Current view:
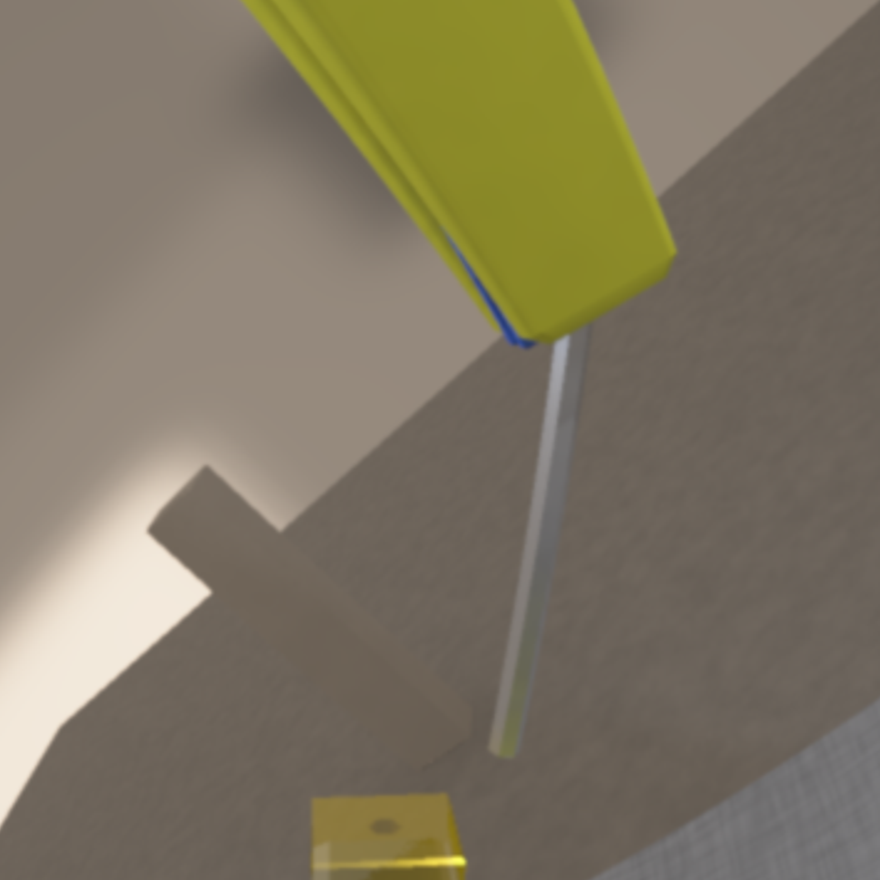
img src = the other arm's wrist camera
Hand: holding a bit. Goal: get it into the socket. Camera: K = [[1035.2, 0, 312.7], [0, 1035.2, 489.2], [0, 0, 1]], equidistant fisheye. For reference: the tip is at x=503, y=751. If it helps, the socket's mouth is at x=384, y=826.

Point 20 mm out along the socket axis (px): x=384, y=644
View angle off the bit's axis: 61°
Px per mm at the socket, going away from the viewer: 4.8
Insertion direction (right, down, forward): [0.03, 0.98, 0.19]
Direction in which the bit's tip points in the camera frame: [-0.10, 0.96, 0.27]
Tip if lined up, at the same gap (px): x=384, y=756
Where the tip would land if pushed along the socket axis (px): x=500, y=821
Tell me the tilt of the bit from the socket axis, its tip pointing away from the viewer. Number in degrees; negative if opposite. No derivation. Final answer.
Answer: 4
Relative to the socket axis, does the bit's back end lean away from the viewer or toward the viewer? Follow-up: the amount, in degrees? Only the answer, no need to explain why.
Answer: Toward, 4°
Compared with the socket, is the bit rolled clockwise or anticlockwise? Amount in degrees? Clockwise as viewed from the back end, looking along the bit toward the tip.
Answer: Hard to tell from this view: probably between 23° clockwise and 14° anticlockwise. I'd look again from closer, or from another side.
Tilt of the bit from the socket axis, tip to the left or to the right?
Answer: Left
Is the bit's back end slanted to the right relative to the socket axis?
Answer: Yes
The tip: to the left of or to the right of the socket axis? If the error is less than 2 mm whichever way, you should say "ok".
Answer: Right
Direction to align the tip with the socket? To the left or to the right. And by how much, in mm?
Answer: Left, 11.9 mm
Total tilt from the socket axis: 9°
